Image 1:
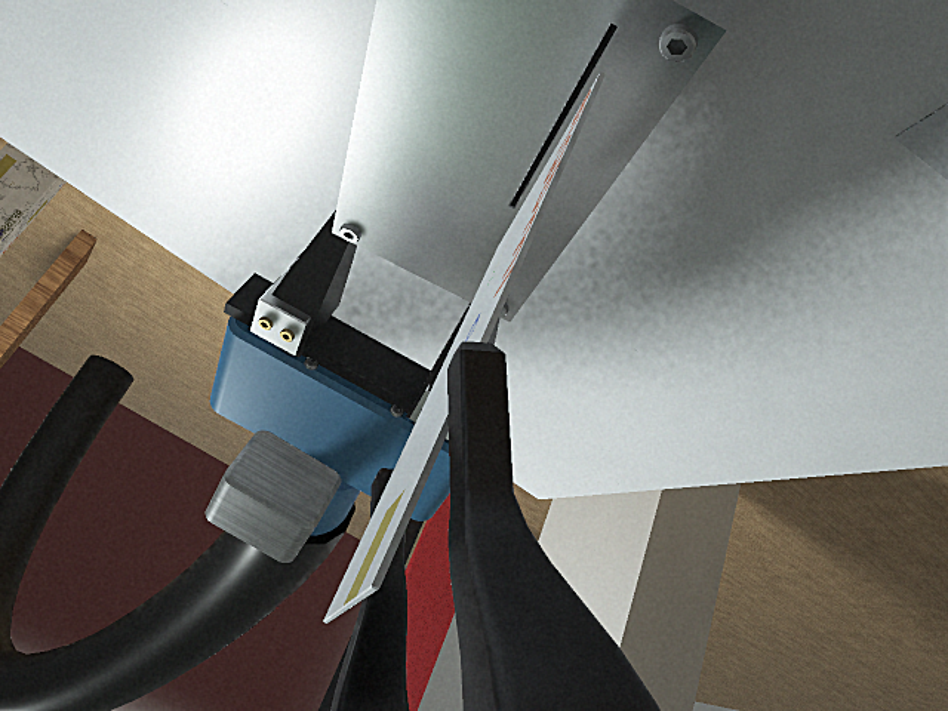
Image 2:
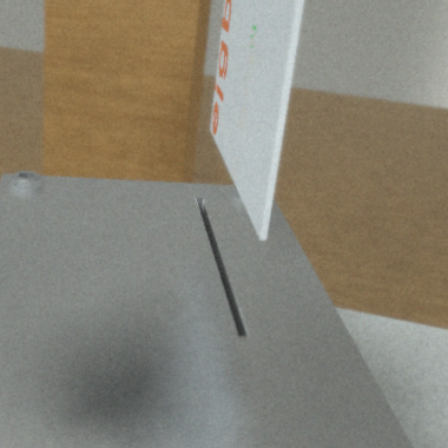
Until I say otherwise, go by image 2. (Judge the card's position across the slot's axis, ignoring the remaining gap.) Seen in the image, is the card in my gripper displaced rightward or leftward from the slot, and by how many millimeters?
Rightward, 0.9 mm

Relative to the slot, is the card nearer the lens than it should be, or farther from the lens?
Farther

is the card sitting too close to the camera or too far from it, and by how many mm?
too far from the camera, 2.5 mm
